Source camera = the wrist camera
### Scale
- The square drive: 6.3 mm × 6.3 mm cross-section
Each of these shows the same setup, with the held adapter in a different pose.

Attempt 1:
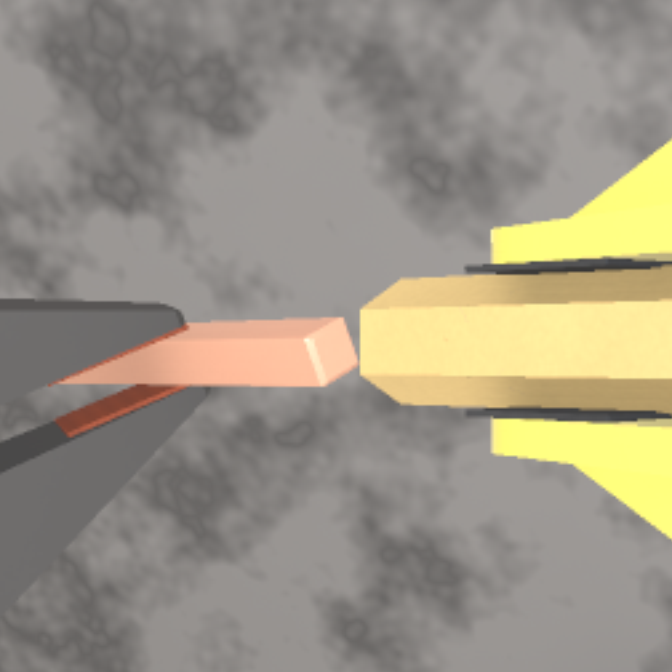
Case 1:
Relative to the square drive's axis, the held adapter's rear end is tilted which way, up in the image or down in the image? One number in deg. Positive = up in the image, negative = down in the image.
-0.5
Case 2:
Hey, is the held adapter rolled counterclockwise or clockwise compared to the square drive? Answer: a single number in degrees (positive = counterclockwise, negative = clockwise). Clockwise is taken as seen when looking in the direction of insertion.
-24.0
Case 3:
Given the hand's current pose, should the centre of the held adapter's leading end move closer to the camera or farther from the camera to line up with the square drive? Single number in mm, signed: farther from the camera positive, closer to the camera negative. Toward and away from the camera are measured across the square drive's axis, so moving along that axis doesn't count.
3
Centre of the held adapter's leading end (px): (399,341)
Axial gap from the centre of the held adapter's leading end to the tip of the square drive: 15 mm

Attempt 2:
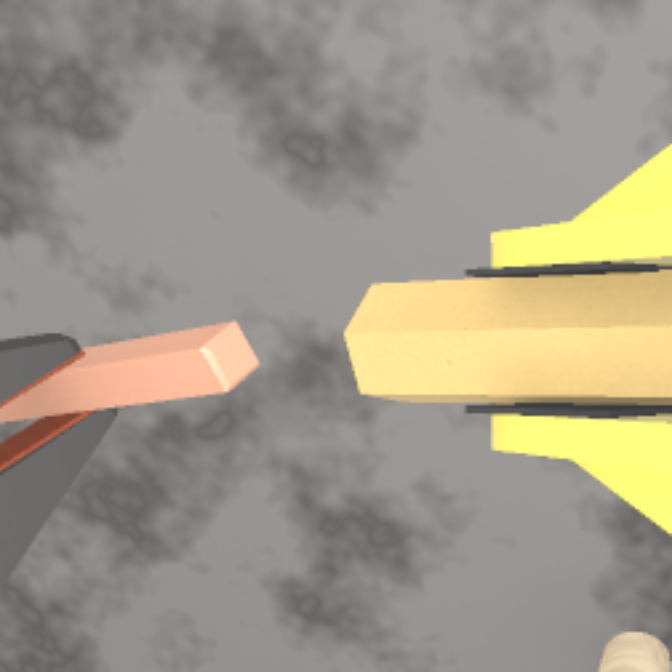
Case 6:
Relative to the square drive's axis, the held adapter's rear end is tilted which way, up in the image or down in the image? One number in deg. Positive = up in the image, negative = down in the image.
-5.7
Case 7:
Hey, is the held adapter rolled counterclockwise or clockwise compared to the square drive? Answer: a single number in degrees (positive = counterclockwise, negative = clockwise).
-11.3
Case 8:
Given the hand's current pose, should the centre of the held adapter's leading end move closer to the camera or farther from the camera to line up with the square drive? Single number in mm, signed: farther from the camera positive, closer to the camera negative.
0
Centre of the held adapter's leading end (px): (385,343)
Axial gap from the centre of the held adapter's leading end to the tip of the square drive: 25 mm

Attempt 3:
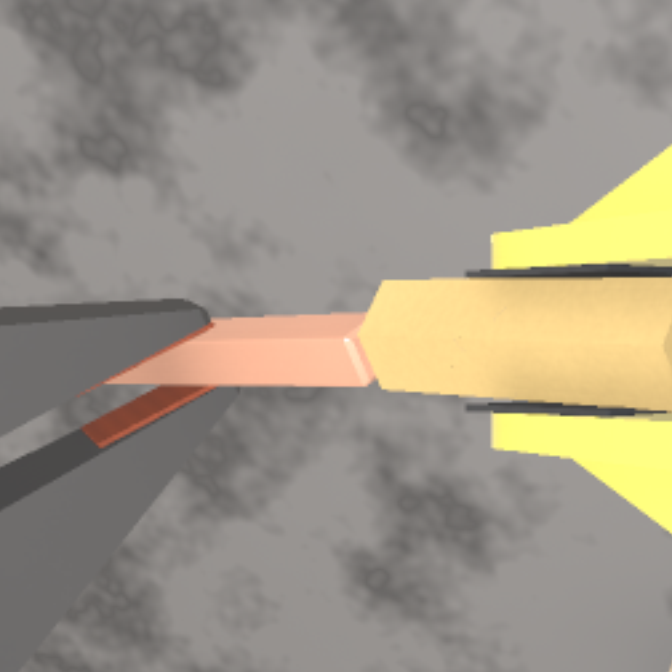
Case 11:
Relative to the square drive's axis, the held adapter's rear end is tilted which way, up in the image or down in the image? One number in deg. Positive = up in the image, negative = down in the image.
-2.2
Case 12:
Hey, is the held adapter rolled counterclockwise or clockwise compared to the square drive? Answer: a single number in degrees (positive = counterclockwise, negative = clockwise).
1.6
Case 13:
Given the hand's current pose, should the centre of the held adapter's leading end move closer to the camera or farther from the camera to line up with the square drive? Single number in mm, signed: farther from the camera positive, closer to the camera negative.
1
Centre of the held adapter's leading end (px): (405,334)
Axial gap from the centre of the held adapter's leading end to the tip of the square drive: 6 mm

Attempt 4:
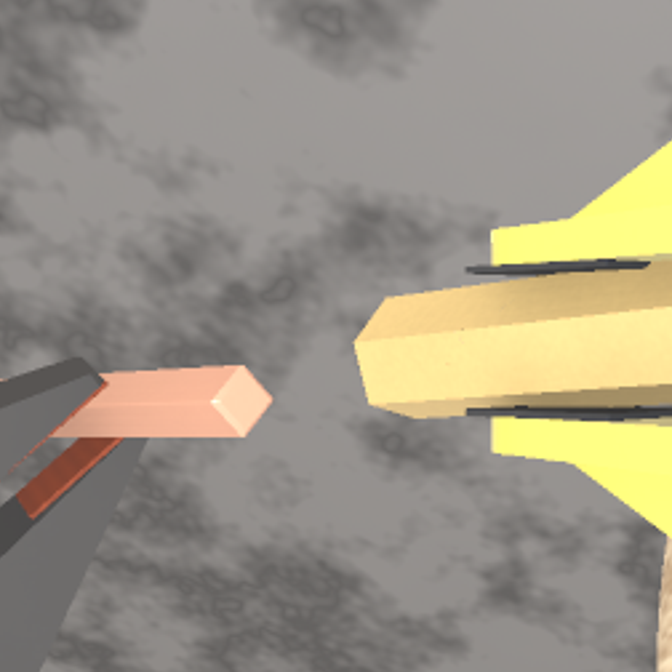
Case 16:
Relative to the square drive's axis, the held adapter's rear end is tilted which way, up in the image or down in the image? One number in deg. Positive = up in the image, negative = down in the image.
1.6
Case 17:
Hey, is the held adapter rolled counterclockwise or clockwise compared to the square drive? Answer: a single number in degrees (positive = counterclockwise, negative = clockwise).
-29.9
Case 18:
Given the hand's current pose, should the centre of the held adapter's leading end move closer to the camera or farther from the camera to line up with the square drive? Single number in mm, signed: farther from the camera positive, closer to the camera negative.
-2
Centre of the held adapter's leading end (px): (399,358)
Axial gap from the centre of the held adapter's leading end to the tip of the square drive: 26 mm

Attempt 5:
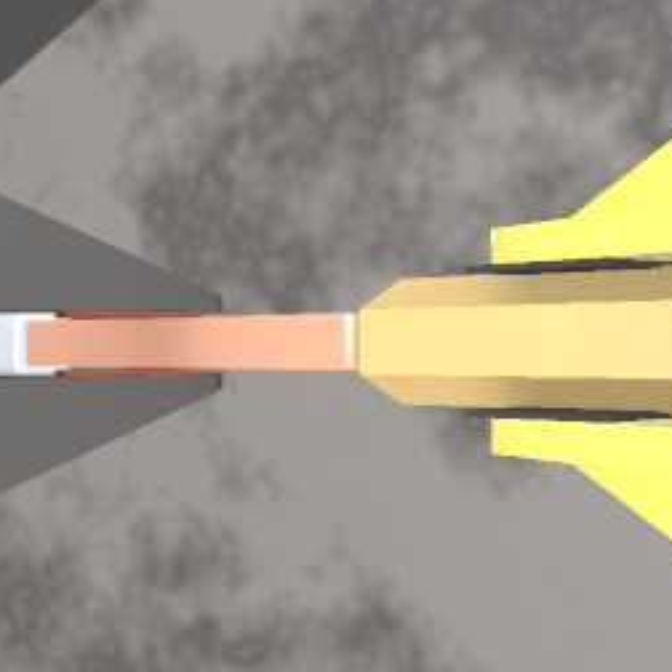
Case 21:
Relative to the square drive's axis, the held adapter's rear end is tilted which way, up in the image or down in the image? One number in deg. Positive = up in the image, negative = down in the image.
0.0
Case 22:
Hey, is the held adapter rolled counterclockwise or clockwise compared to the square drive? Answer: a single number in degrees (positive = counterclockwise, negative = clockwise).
0.0
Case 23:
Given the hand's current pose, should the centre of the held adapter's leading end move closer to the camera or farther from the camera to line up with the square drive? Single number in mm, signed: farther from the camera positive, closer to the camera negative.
0
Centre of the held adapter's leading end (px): (399,341)
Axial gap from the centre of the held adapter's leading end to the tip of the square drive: 5 mm

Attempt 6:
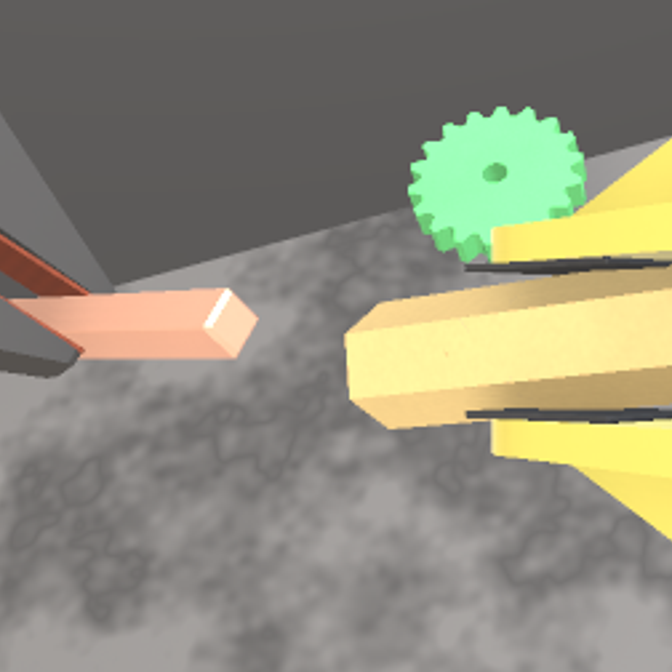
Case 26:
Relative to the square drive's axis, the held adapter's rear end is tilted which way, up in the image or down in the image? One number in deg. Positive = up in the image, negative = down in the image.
5.0
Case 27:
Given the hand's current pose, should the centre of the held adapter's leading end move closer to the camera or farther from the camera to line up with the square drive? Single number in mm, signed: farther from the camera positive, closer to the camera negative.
5
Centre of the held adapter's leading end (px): (382,365)
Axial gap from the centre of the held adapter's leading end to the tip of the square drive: 29 mm

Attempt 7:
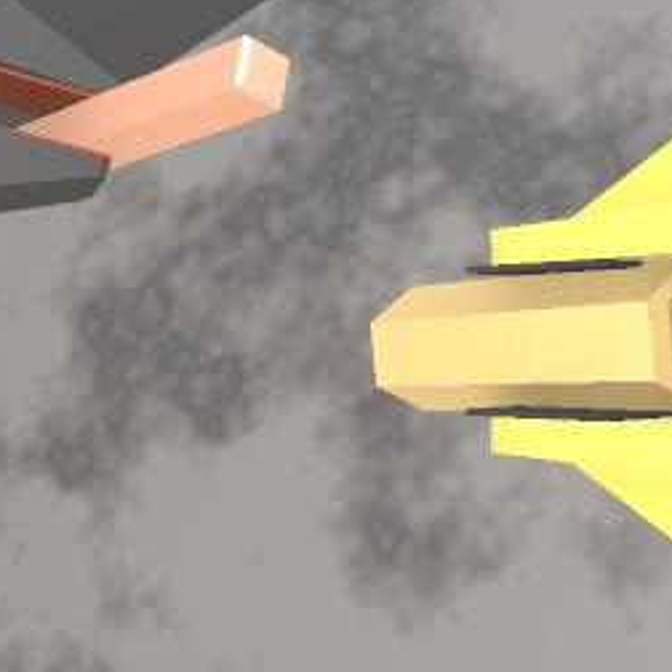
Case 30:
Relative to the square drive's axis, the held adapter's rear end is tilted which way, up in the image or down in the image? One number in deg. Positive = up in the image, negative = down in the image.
-2.4
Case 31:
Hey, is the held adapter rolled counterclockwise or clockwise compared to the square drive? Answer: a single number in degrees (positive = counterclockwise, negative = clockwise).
21.5
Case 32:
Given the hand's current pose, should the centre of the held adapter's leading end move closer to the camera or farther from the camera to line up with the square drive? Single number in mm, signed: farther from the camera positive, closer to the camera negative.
-6
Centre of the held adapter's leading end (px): (416,348)
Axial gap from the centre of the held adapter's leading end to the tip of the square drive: 4 mm

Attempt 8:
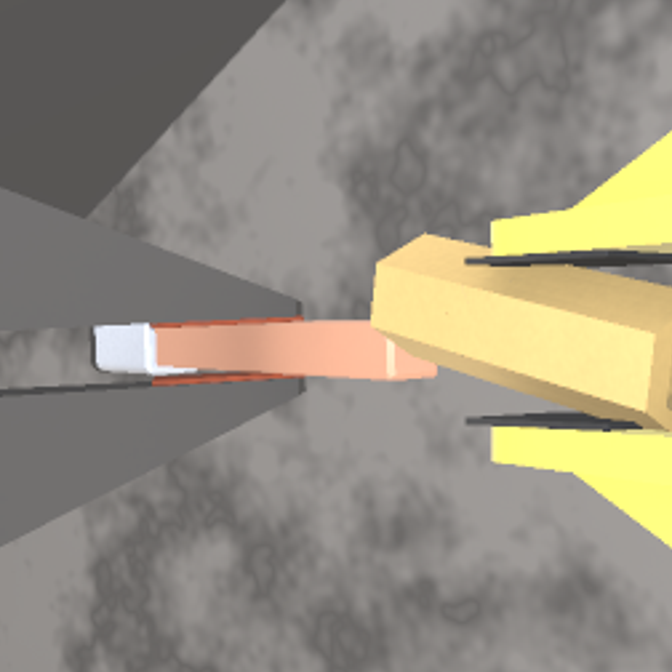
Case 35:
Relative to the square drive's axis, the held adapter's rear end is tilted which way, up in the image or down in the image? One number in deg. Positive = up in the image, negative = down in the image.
-10.2
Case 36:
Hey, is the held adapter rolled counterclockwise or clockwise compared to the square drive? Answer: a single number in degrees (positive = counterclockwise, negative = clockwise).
-3.1
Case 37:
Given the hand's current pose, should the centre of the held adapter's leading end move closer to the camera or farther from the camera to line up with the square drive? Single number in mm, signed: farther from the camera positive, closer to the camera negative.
1
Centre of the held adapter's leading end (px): (416,294)
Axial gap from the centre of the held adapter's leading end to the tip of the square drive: 1 mm
